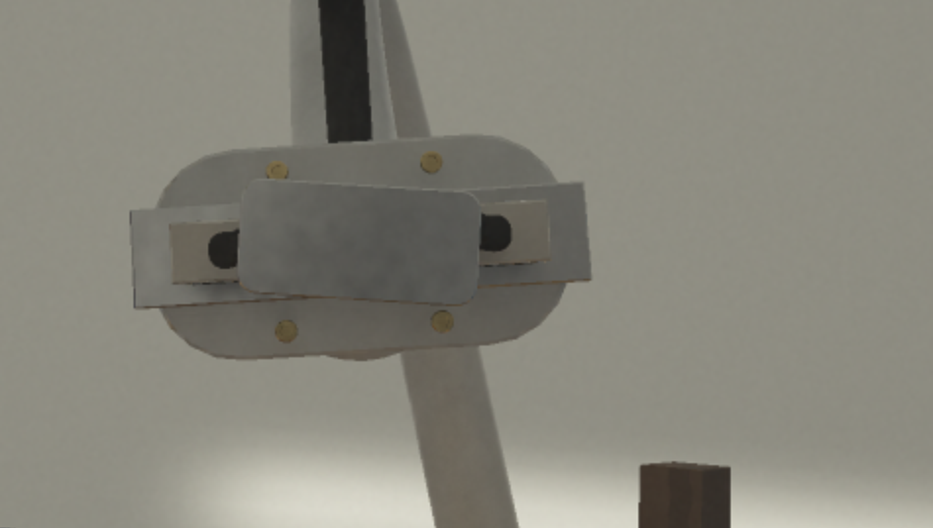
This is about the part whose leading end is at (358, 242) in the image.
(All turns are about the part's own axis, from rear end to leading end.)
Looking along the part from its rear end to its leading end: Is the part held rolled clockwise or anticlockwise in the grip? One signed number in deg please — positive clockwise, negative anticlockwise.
-7
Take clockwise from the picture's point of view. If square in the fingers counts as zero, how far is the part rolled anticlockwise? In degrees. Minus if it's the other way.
-7
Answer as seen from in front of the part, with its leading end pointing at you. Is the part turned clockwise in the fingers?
Yes
